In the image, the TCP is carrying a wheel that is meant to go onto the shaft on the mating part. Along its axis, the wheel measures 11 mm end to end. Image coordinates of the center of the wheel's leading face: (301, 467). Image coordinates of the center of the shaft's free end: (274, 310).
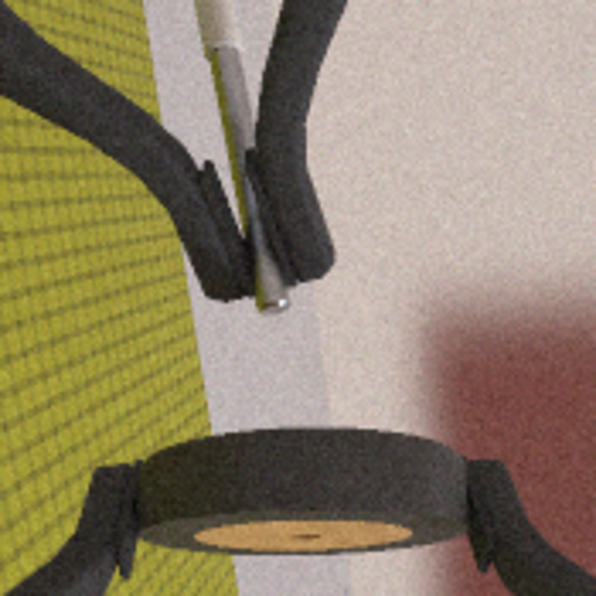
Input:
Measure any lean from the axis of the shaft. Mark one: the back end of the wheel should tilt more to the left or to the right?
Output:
right

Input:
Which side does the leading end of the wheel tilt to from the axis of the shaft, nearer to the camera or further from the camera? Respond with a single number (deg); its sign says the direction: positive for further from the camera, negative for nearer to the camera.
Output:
5.2

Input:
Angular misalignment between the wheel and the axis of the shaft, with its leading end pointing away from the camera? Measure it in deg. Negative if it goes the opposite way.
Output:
5.2

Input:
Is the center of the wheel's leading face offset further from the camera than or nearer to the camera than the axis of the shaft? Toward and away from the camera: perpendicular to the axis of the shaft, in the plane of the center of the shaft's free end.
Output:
Further

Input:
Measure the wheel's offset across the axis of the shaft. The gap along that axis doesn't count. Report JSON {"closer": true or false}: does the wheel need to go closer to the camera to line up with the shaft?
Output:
{"closer": true}

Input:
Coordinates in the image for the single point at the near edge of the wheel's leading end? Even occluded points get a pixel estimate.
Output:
(296, 425)

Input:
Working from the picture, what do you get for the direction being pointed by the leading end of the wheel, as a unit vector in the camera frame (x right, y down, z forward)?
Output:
[0.00, -0.98, 0.22]

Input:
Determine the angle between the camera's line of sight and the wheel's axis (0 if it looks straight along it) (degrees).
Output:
77.8

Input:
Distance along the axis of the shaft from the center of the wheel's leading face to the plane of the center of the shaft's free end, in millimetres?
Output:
24 mm

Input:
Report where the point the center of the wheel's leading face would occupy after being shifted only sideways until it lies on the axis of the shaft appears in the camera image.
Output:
(303, 464)

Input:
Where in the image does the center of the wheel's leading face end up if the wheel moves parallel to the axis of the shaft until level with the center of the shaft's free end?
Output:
(274, 317)

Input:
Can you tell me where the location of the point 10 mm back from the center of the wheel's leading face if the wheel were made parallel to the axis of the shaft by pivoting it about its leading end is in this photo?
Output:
(313, 531)
